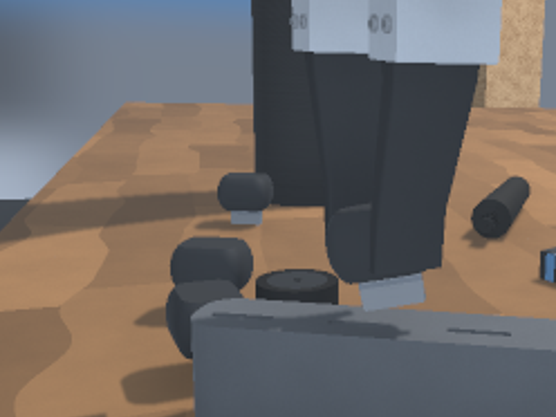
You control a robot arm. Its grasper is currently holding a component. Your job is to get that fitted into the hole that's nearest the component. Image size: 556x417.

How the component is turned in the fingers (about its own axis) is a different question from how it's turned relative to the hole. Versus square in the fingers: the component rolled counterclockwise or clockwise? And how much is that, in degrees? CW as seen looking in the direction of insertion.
30° clockwise
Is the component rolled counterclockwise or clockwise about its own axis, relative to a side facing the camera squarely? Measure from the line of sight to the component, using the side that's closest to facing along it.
Clockwise
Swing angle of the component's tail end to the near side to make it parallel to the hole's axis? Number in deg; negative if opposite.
+6
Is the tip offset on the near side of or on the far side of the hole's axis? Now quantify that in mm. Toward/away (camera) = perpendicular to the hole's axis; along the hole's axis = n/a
2.9 mm to the near side
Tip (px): (395, 305)
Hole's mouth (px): (359, 323)
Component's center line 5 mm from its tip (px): (392, 289)
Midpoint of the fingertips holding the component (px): (380, 253)
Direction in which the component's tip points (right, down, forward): [0.17, 0.98, 0.14]
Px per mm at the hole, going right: 3.4
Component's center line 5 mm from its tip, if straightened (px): (395, 289)
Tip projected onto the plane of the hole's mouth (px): (394, 327)
